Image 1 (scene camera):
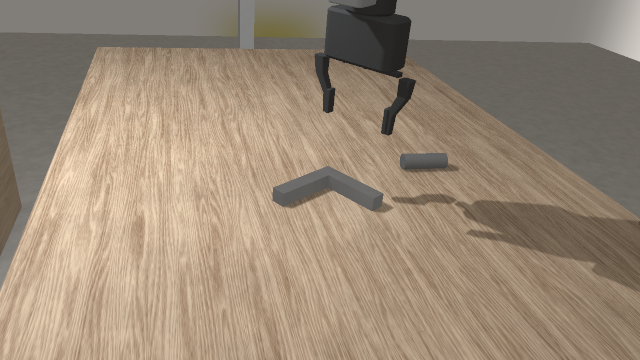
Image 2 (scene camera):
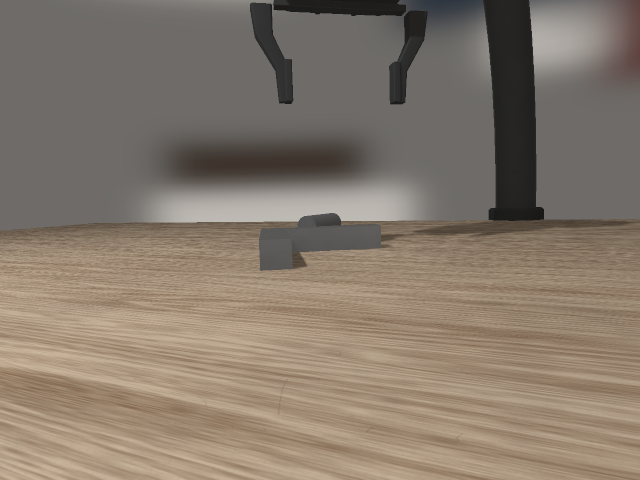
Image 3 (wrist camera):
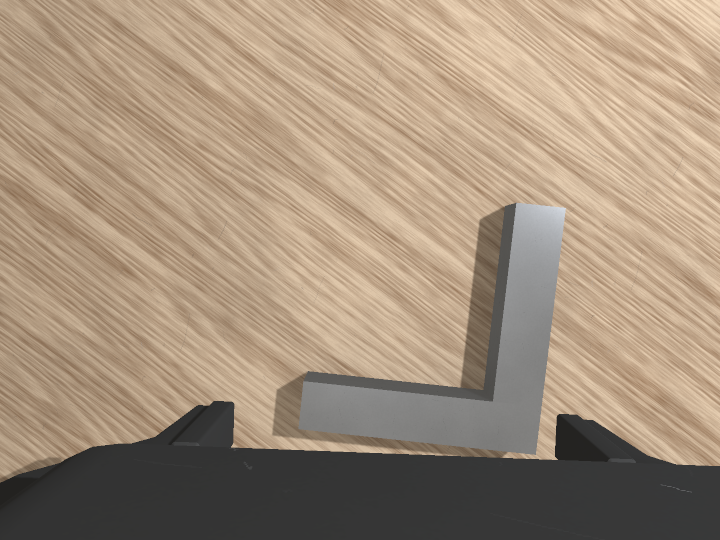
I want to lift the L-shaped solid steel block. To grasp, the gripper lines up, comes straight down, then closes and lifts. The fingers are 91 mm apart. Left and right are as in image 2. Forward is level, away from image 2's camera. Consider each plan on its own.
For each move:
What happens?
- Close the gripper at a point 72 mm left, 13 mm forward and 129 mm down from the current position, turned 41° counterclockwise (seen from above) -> It slips out as the fingers close.
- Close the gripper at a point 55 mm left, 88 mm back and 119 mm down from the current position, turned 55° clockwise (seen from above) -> It slips out as the fingers close.
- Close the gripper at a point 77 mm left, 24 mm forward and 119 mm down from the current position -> A finger hits the L-shaped solid steel block on the way in.
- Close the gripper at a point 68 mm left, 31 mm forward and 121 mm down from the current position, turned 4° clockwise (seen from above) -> A finger hits the L-shaped solid steel block on the way in.
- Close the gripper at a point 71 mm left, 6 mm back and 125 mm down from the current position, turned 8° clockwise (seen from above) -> It's held firmly, and lifts cleanly.
